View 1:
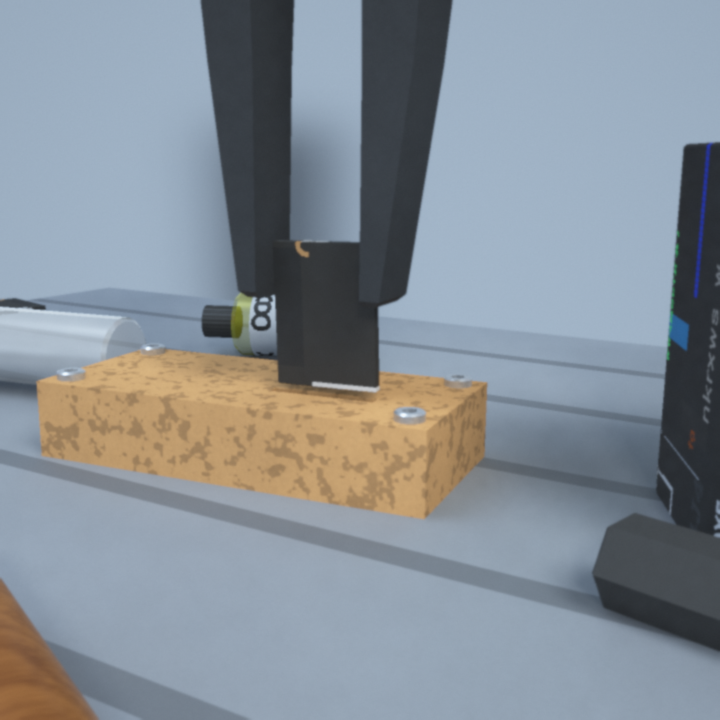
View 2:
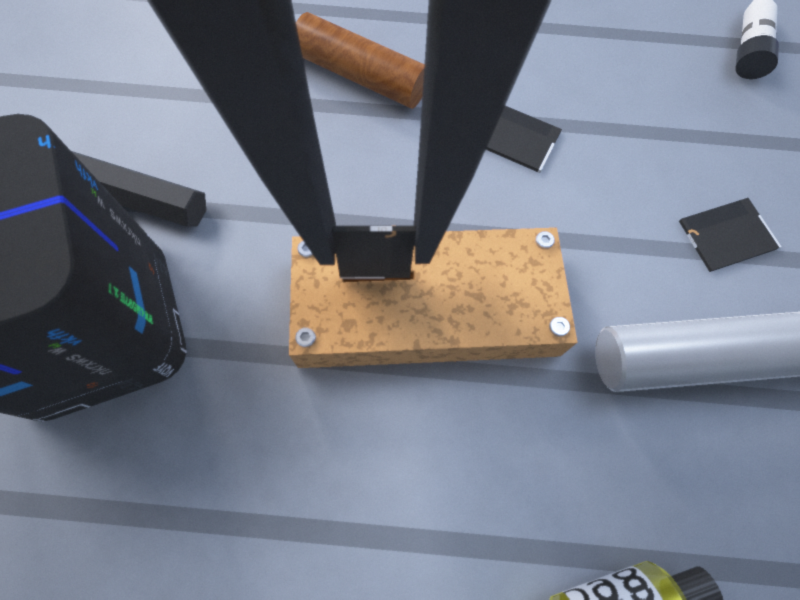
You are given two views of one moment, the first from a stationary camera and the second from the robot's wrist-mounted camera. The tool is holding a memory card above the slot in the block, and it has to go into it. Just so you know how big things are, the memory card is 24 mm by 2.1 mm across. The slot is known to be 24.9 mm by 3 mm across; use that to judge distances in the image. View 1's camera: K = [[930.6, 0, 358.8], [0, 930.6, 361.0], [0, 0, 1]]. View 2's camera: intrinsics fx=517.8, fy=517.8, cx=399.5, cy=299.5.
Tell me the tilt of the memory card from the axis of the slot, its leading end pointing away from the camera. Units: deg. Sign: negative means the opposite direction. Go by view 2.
-1

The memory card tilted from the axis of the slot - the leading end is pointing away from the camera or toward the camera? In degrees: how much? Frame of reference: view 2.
toward, 1°

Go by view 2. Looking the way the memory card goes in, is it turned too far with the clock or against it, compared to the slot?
With it

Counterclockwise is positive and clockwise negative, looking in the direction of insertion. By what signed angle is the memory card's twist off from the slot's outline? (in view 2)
-2°

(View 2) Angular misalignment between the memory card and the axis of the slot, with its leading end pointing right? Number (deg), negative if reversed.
-1

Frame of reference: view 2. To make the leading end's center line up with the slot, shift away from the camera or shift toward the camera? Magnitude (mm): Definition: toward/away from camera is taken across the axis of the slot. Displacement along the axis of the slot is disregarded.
away, 0.4 mm

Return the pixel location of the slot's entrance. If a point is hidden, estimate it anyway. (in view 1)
(322, 394)

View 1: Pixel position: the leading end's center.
(328, 386)

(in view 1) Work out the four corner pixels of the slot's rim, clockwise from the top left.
(269, 390), (275, 387), (377, 398), (371, 402)

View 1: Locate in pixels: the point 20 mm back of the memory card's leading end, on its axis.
(325, 297)

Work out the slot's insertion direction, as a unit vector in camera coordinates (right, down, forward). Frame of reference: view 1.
[-0.01, 0.98, 0.21]

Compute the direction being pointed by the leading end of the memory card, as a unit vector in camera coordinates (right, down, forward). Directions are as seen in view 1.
[0.02, 0.97, 0.23]

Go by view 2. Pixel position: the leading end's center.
(374, 275)

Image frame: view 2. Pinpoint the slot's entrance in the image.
(378, 276)

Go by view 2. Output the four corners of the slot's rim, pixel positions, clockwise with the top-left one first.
(342, 274), (413, 271), (414, 279), (342, 282)

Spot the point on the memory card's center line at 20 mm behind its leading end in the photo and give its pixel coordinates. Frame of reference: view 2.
(374, 248)

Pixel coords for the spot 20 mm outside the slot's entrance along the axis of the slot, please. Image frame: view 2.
(377, 250)

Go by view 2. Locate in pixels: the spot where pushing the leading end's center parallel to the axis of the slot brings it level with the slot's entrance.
(375, 277)

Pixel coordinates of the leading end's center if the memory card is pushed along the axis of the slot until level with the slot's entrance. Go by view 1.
(328, 394)
